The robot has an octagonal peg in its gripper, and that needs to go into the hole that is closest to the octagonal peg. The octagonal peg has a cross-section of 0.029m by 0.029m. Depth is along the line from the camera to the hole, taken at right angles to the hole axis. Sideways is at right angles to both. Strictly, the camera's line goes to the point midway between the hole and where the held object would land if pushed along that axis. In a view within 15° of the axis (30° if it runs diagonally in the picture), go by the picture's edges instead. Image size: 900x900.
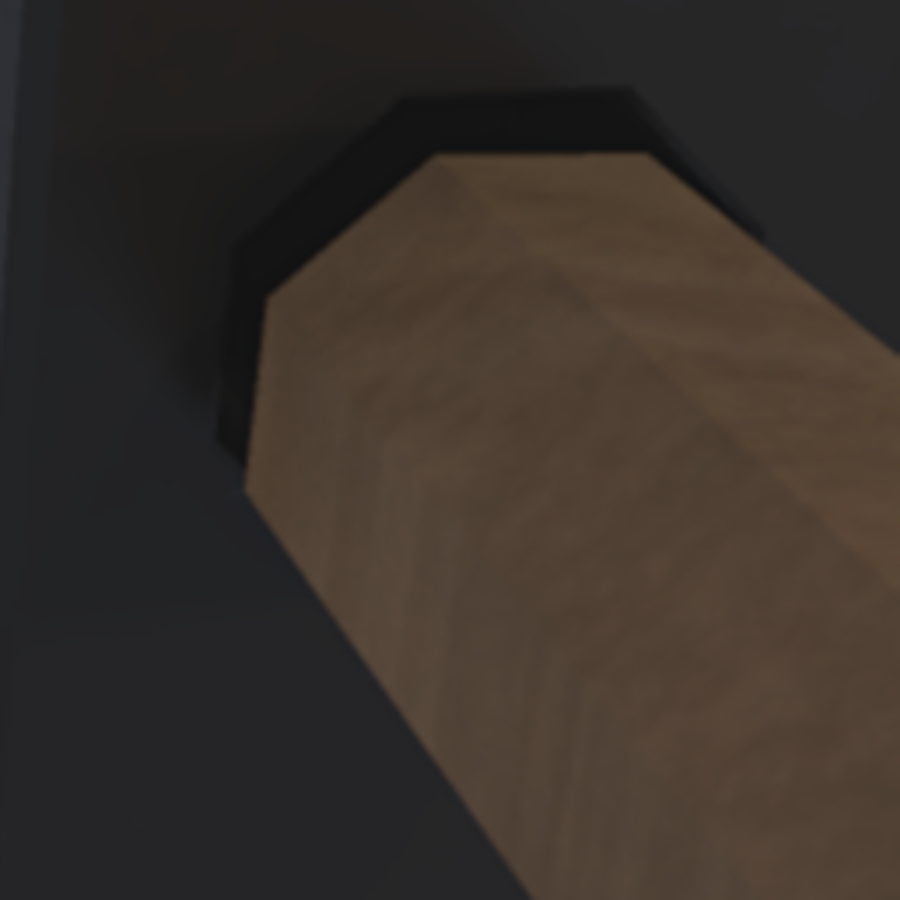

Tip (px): (505, 394)
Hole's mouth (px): (482, 340)
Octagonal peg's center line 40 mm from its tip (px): (796, 705)
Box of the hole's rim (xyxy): [220, 96, 749, 570]
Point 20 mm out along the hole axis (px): (604, 485)
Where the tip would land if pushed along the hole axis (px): (463, 343)
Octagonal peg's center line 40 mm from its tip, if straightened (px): (789, 736)

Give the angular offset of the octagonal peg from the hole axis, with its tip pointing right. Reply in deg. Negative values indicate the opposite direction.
-2

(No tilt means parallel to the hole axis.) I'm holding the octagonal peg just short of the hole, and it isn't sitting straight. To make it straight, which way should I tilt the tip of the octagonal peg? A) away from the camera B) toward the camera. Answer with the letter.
B
